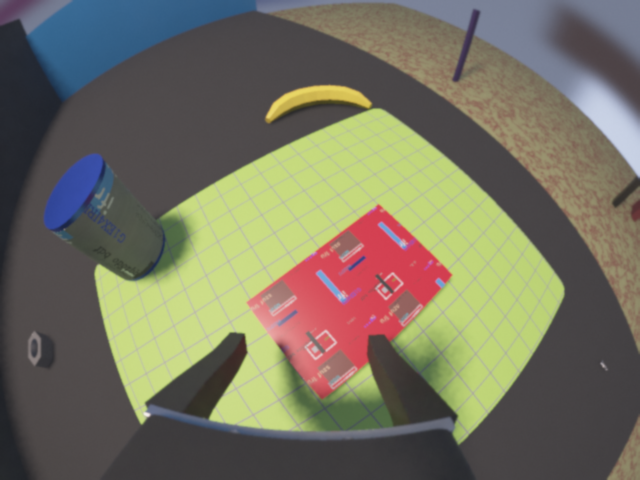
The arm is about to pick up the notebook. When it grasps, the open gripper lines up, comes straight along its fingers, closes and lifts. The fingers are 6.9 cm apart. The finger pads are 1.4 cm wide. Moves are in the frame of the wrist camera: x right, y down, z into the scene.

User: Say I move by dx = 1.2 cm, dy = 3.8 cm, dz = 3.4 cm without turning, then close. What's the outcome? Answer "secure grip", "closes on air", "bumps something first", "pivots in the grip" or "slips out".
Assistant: slips out

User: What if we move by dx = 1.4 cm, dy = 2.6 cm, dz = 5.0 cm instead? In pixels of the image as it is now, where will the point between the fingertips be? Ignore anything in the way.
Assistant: (327, 350)

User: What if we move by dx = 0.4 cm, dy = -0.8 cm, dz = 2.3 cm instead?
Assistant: (313, 321)

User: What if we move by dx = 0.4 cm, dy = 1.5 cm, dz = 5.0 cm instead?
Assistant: (315, 338)

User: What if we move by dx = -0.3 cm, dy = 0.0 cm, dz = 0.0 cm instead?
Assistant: (300, 346)

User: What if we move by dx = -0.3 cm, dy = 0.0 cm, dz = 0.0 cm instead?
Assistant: (300, 346)

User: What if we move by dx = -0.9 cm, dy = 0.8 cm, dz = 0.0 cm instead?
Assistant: (290, 358)
